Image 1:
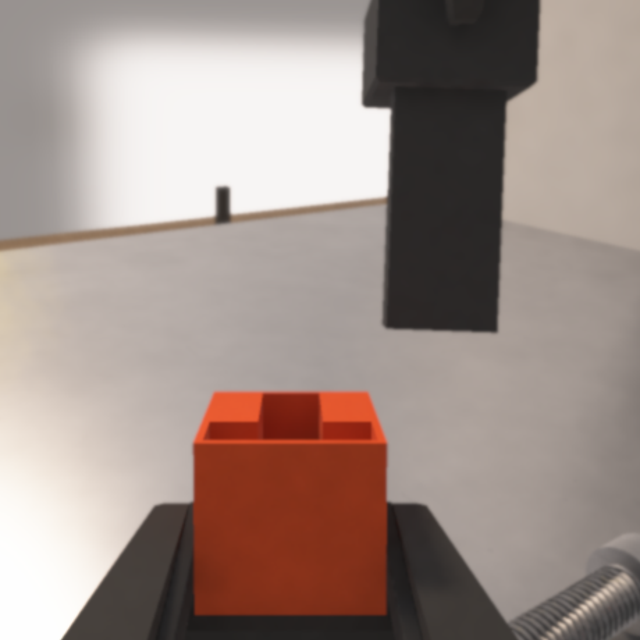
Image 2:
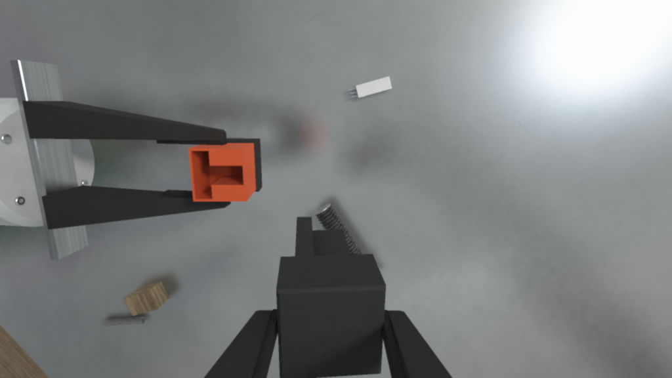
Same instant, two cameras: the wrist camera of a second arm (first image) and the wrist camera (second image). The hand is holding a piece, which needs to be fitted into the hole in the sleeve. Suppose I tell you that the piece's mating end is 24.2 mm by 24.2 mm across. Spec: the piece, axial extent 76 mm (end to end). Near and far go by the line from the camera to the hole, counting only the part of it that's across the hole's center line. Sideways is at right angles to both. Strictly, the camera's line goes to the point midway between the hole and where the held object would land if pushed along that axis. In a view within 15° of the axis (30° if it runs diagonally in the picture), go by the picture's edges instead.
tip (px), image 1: (431, 324)
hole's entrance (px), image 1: (290, 414)
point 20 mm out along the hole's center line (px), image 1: (290, 291)
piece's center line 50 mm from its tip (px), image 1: (439, 109)
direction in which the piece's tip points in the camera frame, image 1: [-0.04, 1.00, 0.01]
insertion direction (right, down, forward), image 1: [0.00, 1.00, 0.07]
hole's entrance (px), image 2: (218, 175)
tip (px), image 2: (320, 238)
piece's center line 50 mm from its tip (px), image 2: (326, 290)
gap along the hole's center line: 5 mm
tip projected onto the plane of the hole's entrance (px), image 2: (320, 234)
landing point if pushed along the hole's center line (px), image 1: (431, 347)

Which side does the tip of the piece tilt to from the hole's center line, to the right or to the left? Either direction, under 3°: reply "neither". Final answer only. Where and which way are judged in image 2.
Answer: left

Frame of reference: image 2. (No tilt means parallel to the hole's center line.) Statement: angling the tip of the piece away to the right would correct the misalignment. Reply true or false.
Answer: true

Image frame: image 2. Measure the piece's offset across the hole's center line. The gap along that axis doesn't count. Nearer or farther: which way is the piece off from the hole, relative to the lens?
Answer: Farther

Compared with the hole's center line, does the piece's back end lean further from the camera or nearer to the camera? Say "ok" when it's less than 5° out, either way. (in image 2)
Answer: ok
